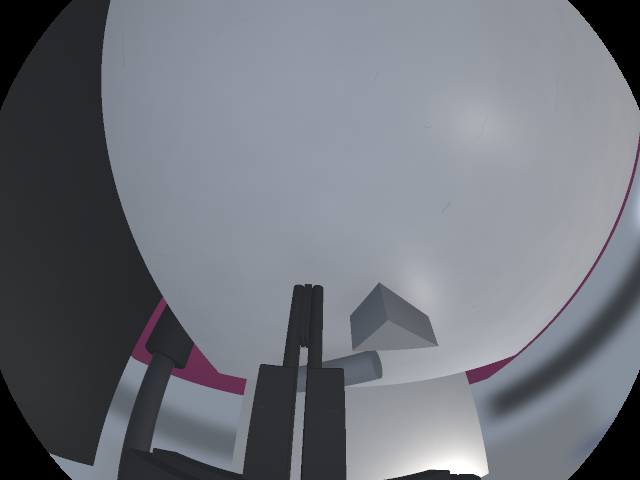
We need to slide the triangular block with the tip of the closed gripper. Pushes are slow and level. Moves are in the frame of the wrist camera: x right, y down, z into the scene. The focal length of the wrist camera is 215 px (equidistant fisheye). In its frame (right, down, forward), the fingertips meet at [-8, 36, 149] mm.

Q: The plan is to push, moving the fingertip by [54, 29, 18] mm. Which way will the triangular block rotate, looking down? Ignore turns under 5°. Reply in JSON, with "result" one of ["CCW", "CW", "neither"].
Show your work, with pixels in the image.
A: The push goes from [308, 290] to [374, 317].
In the image, it goes mostly right.
The center of mass is at [392, 323].
The push's line passes through the center of mass.
Pushing right, through the center of mass, slides it with almost no turn.
Answer: {"result": "neither"}

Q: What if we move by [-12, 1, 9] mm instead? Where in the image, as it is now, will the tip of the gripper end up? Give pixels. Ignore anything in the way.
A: [292, 288]

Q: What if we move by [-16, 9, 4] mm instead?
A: [287, 300]

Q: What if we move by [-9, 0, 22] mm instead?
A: [299, 284]
